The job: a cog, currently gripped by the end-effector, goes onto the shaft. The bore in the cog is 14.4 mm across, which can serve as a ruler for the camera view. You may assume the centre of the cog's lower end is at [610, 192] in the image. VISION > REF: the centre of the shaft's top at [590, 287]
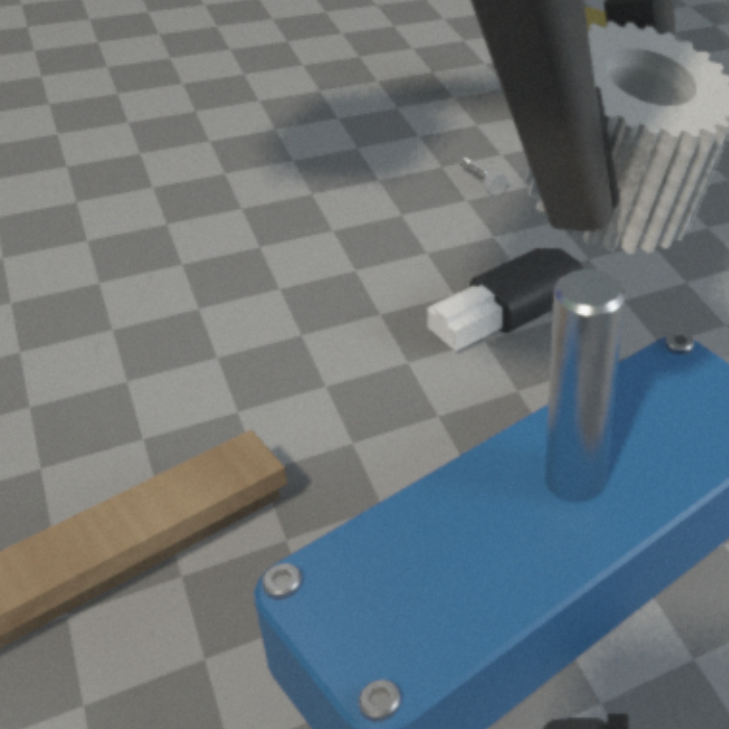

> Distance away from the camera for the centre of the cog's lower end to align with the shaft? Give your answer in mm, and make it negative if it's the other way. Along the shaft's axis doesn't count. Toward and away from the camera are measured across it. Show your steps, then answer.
Bottom at [610, 192], shaft at [590, 287]
Gap along the axis ≈ 18.0 mm
Pushed straight on, it lands at [603, 278]
Its miss has a component of 10.5 px away from the camera
Scale that way ≈ 3.53 px/mm
Offset = 10.5 / 3.53 = 3.0 mm
Answer: -3.0

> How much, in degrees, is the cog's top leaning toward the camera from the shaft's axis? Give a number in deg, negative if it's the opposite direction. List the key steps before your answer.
If it were straight, the cog would be seen about 57° from end-on
It's seen about 52° from end-on
Its top leans 57 - 52 = 5° toward the camera, so its bottom points away from the camera
Answer: +5

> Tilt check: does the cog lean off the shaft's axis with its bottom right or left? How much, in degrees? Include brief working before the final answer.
Bottom at [610, 192]
20 mm back along its center line: [645, 95]
If it were straight, that would be at [620, 83]
The difference has a component of 25.6 px right
At about 6.5 px/mm, that's 25.6 / 6.5 = 3.9 mm
Its top leans asin(3.9 / 20) = 11° that way, so its bottom points left
Answer: Left, 11 degrees
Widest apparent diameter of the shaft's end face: 60 px
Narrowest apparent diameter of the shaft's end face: 37 px
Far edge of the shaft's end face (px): [591, 269]
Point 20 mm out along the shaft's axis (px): [597, 190]
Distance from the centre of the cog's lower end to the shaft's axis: 3.7 mm
